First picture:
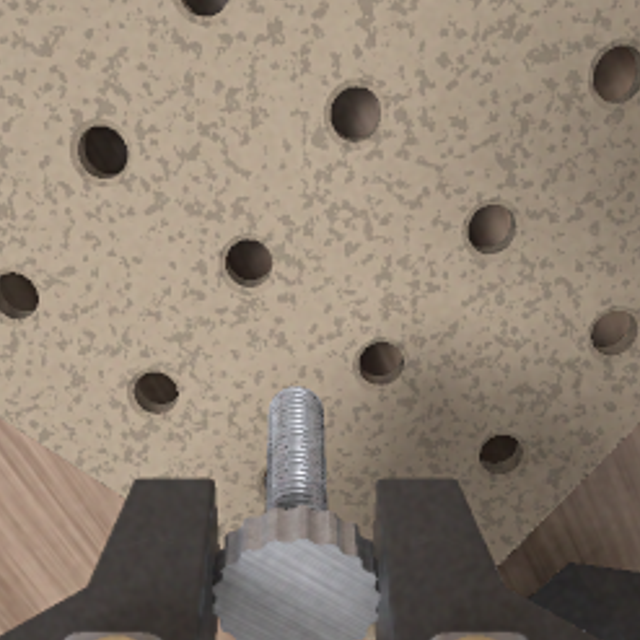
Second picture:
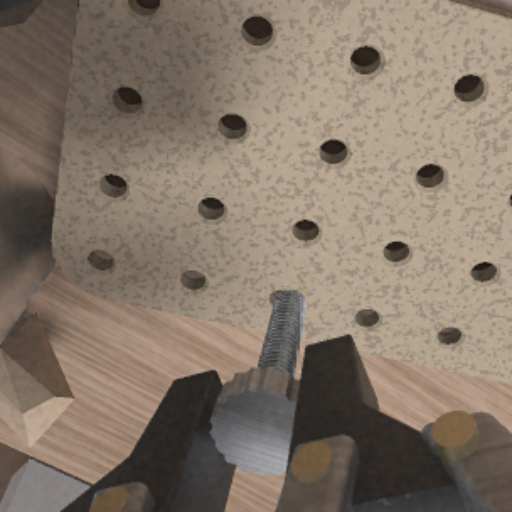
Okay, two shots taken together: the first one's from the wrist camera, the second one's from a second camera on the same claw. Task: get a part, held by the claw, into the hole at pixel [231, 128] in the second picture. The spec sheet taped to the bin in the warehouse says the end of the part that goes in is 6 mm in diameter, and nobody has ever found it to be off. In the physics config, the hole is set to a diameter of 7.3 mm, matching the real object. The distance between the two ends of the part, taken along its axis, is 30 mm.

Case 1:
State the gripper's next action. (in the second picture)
Swing the part's tail end 7° right and 10° to the far side, pivoting on its tip. Shift the part 17.3 mm left and 3.8 mm to the near side. Then guide it straight in.
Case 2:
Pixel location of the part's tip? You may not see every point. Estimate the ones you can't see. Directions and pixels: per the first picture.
(296, 409)
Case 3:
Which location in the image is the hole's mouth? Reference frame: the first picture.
(381, 365)
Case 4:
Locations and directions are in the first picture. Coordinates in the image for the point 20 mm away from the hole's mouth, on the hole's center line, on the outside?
(390, 410)
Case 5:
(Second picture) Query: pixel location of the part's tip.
(290, 303)
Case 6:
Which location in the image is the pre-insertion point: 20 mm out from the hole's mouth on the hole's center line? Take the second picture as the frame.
(220, 173)
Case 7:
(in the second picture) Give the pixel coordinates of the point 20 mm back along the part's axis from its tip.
(273, 381)
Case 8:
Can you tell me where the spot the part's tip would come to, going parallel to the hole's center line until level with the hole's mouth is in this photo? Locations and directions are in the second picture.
(298, 151)
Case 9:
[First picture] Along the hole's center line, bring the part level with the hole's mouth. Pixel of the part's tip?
(300, 289)
